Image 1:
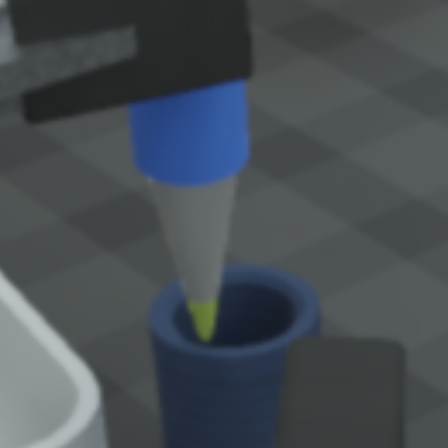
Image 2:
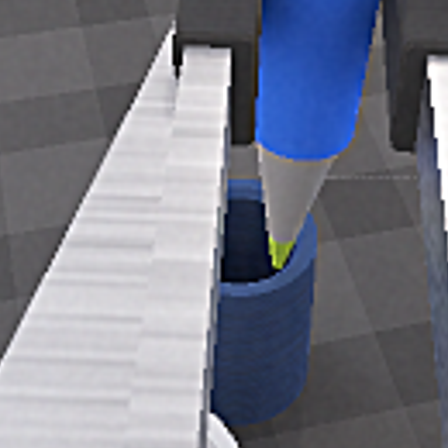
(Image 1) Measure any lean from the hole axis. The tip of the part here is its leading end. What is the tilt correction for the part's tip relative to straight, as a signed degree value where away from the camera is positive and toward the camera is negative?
-4°

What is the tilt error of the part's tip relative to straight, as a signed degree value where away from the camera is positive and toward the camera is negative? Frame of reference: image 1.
+4°

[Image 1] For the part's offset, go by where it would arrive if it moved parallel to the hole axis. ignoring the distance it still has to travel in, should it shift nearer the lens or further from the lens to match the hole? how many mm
further from the lens, 6.9 mm

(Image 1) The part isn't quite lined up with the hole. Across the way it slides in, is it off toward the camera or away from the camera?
toward

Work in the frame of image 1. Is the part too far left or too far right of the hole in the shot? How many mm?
Left, 3.9 mm

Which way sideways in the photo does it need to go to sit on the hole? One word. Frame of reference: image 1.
right

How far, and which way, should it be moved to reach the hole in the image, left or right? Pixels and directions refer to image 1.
3.9 mm right
